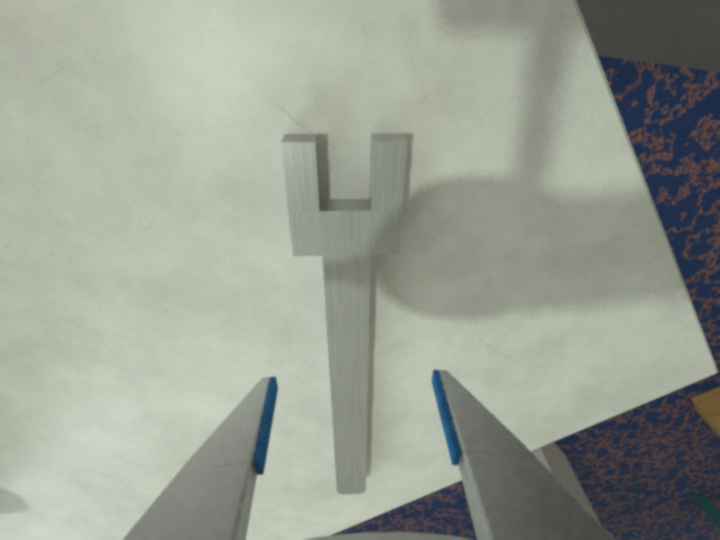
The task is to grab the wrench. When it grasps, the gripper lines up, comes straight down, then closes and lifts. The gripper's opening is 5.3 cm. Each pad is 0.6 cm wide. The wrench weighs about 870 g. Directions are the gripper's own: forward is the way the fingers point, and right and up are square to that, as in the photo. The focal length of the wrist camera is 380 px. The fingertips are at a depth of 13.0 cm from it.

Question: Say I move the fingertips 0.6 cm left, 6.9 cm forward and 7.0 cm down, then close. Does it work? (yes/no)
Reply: no
